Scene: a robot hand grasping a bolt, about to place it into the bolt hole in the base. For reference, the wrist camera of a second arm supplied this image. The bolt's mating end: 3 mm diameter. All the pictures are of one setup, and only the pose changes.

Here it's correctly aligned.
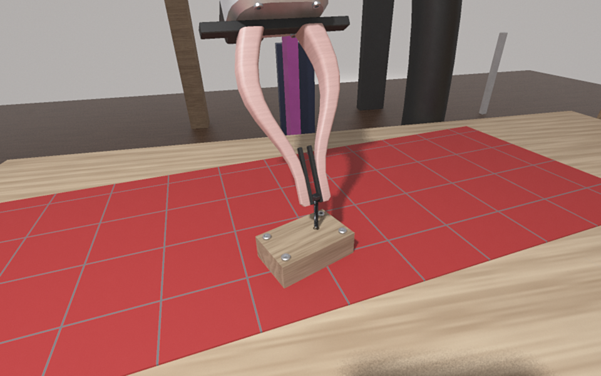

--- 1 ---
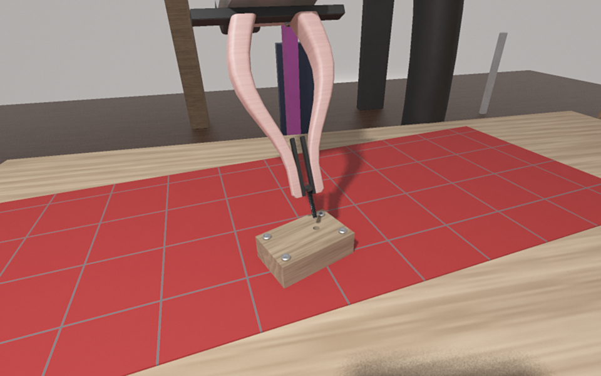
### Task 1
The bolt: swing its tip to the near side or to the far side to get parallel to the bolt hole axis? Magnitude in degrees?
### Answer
near side, 2°

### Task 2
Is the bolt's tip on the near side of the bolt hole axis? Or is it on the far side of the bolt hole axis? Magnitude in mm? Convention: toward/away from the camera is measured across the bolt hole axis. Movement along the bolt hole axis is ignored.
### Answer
far side, 1.3 mm
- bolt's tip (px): (314, 217)

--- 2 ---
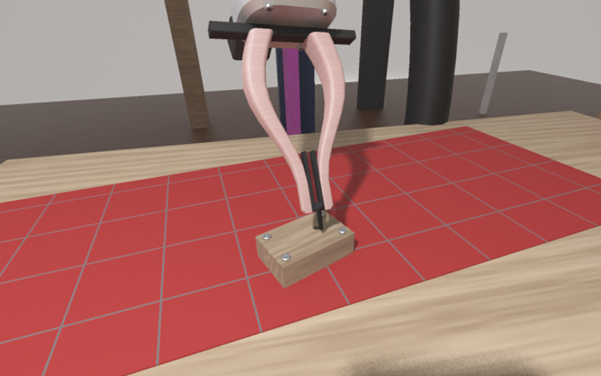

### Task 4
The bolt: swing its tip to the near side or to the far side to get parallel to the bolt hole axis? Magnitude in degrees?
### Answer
near side, 18°

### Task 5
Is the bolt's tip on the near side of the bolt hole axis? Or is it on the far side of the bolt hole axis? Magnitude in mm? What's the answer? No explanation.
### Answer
near side, 6.9 mm
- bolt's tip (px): (321, 228)

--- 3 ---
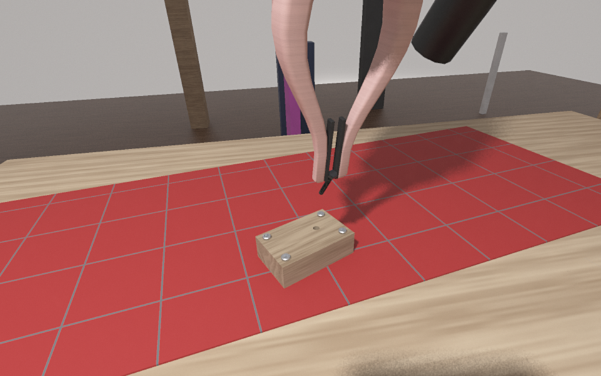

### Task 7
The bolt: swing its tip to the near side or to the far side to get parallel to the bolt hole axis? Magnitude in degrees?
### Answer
near side, 32°

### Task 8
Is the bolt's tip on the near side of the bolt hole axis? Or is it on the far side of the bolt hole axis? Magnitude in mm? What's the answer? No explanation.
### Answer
near side, 2.2 mm
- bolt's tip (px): (320, 193)

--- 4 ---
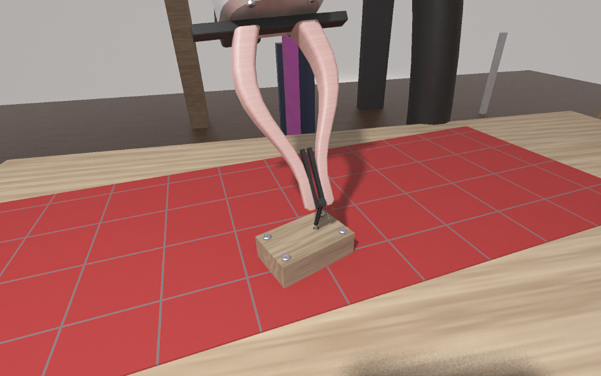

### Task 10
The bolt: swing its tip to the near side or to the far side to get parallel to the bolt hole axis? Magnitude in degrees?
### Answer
near side, 18°

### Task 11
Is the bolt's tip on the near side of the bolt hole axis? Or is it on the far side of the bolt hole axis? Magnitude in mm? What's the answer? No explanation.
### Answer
near side, 2.9 mm
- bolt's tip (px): (315, 224)

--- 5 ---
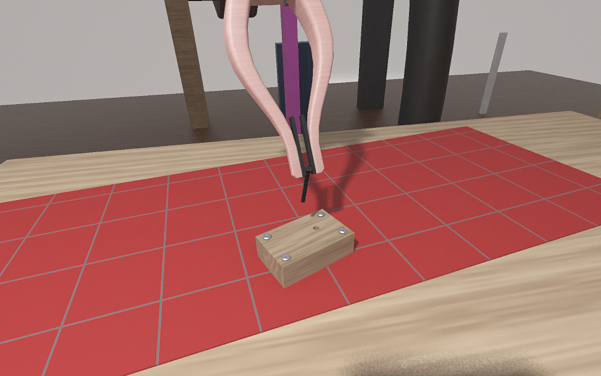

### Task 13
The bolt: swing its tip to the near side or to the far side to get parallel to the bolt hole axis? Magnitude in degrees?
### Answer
far side, 8°

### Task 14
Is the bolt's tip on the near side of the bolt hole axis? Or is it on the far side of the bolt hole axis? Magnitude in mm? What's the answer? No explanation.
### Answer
near side, 0.3 mm
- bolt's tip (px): (302, 201)

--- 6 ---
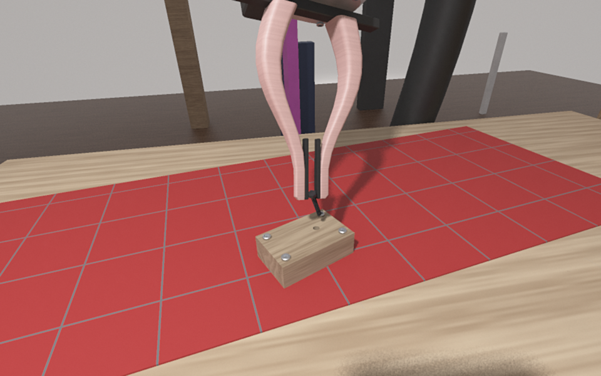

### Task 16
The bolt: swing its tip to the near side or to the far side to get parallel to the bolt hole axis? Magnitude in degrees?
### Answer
near side, 23°

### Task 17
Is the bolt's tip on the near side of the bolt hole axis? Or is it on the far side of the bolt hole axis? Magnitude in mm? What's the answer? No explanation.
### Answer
far side, 2.6 mm
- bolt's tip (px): (319, 214)

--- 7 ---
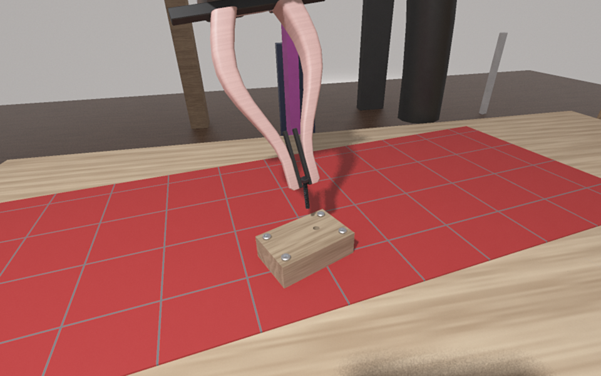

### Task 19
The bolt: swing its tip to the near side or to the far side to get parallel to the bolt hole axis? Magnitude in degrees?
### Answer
near side, 6°

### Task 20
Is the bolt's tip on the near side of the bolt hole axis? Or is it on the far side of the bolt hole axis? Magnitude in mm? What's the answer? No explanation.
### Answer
far side, 7.3 mm
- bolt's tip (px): (307, 207)
